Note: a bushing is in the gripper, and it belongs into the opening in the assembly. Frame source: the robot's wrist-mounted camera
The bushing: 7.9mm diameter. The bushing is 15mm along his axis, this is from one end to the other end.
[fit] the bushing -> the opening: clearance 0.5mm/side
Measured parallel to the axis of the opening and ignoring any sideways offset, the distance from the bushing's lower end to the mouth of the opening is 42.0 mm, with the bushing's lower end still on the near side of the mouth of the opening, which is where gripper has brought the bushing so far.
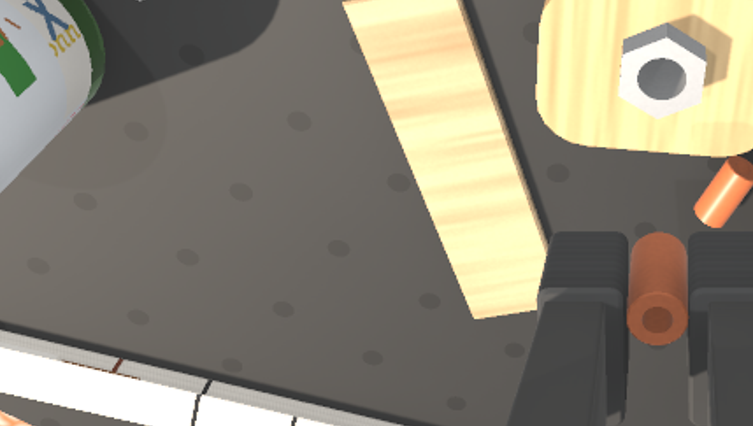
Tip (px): (658, 257)
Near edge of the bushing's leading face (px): (659, 232)
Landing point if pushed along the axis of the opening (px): (662, 95)

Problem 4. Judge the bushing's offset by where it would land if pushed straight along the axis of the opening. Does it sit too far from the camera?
Yes.

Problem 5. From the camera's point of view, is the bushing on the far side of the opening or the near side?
The far side

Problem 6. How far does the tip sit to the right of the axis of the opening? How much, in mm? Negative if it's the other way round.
0.1

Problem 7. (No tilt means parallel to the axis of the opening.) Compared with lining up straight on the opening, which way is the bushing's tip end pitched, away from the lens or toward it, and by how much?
Away from the lens, 11.0°

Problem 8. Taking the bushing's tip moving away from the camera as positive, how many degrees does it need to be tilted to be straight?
-11.0°
